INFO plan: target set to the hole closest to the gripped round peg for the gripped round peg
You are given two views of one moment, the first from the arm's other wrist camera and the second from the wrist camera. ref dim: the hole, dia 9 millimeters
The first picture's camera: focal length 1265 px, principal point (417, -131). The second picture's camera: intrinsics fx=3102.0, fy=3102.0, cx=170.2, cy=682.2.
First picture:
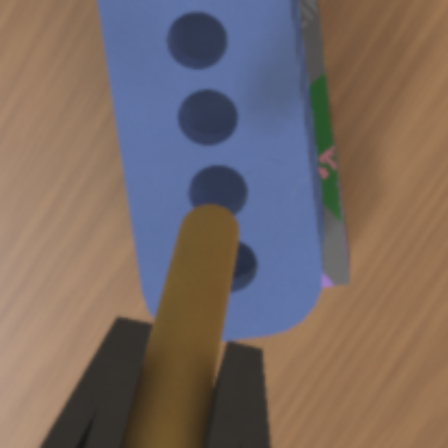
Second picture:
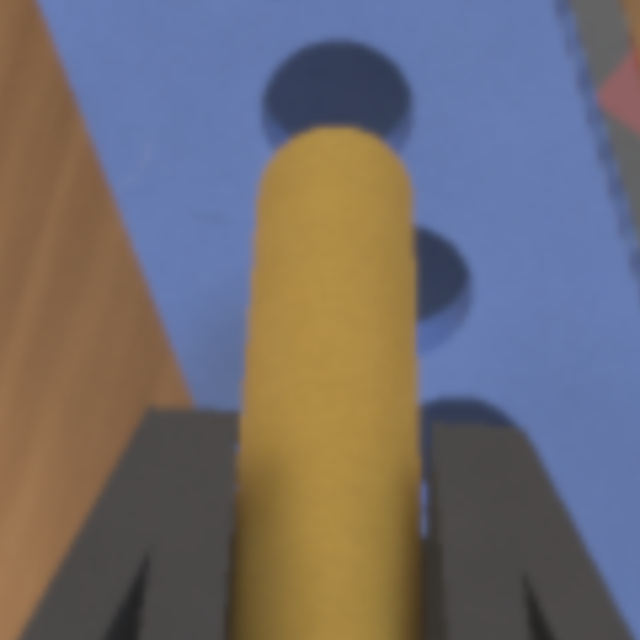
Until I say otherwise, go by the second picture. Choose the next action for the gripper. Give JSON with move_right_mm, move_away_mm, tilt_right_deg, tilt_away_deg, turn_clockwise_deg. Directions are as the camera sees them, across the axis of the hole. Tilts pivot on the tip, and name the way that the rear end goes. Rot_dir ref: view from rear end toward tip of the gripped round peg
{"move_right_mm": 0.0, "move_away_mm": 0.1, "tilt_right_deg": 0, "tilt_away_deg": 0, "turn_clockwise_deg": 0}
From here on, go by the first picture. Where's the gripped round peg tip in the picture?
(209, 232)
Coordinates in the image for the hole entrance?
(218, 192)
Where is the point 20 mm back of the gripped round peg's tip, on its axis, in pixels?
(192, 306)
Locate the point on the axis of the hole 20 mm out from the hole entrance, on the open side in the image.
(203, 257)
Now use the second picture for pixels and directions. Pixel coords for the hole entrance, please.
(337, 112)
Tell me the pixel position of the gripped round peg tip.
(335, 200)
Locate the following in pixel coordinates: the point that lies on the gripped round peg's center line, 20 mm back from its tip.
(331, 369)
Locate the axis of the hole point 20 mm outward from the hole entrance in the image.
(334, 262)
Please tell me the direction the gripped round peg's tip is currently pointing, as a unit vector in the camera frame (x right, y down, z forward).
[0.05, -0.55, 0.83]
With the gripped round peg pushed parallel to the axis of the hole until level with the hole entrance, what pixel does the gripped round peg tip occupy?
(337, 110)
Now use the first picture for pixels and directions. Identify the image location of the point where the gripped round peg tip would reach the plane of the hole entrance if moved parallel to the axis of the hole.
(218, 193)
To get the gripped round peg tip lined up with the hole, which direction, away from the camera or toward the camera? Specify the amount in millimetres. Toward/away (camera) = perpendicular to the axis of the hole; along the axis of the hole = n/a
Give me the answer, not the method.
0 mm
